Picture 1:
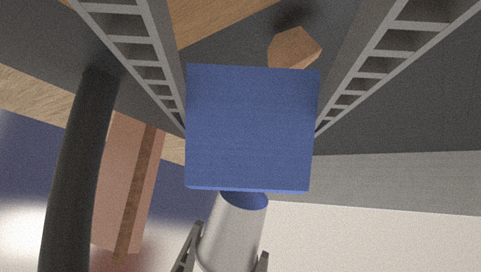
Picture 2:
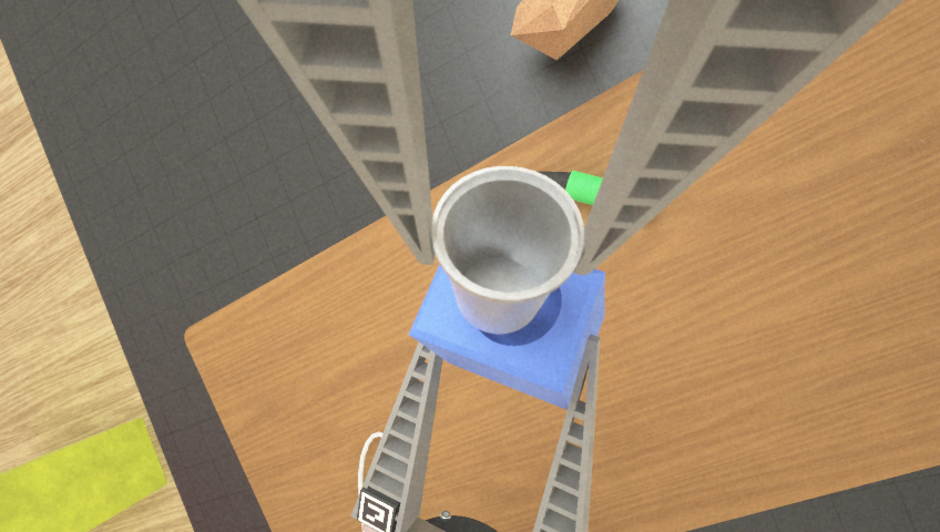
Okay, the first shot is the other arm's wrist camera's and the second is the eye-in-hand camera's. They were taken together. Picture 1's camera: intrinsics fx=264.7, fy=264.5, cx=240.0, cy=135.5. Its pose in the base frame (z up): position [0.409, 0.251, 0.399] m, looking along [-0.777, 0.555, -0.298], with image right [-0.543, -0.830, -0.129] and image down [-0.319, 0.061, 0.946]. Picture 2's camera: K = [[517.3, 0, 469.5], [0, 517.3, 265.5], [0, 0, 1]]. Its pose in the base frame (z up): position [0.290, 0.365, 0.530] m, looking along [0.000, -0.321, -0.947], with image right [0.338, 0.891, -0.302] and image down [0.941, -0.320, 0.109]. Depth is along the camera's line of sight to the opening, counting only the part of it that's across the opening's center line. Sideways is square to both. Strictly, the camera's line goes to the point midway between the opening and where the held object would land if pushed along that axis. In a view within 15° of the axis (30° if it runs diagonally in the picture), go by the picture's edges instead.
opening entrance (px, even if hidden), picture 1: (238, 176)
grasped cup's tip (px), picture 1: (244, 194)
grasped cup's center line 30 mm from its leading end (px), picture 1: (229, 243)
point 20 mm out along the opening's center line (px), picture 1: (236, 215)
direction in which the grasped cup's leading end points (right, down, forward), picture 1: [0.25, -0.92, -0.31]
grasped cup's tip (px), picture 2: (498, 293)
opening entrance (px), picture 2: (514, 300)
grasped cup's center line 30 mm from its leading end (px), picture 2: (505, 244)
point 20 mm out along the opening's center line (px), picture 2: (503, 277)
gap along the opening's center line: 8.3 mm
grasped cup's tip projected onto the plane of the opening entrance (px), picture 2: (503, 302)
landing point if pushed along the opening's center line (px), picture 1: (245, 178)
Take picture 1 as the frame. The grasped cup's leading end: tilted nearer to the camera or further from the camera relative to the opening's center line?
nearer
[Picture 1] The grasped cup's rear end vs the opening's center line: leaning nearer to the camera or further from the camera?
further
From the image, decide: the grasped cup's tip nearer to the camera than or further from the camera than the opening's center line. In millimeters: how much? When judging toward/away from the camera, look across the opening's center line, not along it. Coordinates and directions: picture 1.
nearer, 1.5 mm
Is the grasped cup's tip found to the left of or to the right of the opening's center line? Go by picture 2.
left
